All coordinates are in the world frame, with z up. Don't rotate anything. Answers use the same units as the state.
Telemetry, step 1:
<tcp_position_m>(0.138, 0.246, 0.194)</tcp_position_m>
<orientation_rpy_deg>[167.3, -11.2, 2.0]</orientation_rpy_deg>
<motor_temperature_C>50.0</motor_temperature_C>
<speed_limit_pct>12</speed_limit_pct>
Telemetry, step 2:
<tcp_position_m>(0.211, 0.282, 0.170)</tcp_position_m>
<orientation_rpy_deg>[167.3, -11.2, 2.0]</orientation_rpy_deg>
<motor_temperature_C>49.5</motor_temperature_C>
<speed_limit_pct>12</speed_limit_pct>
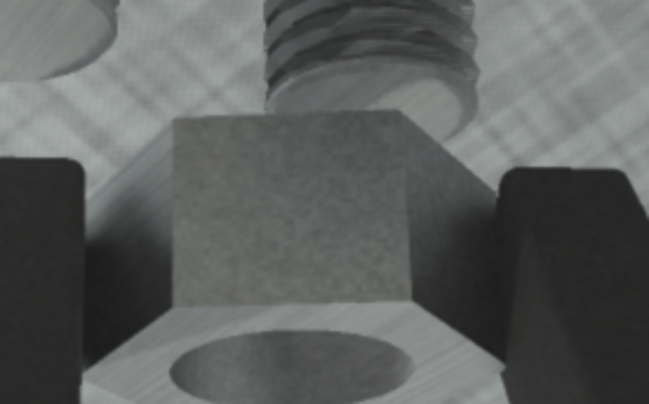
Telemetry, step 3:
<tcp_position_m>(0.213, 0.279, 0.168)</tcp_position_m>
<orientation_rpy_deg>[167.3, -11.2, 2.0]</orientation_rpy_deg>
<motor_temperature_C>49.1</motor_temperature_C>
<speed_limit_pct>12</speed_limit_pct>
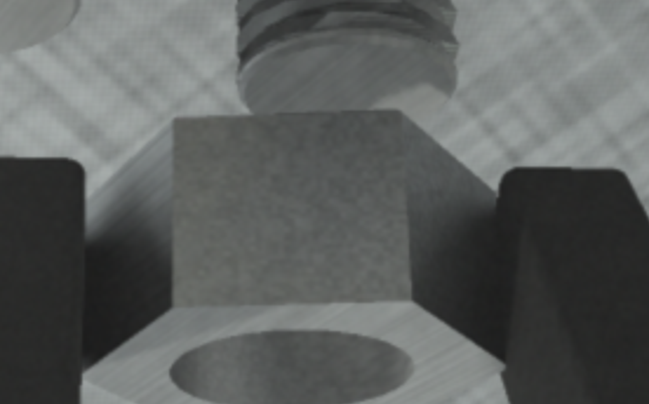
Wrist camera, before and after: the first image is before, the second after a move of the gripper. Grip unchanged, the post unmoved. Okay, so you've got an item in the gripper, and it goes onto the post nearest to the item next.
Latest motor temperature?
49.1 C

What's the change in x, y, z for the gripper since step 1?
(0.075, 0.033, -0.026)

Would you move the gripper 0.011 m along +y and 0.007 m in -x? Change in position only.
(-0.007, 0.011, 0.000)
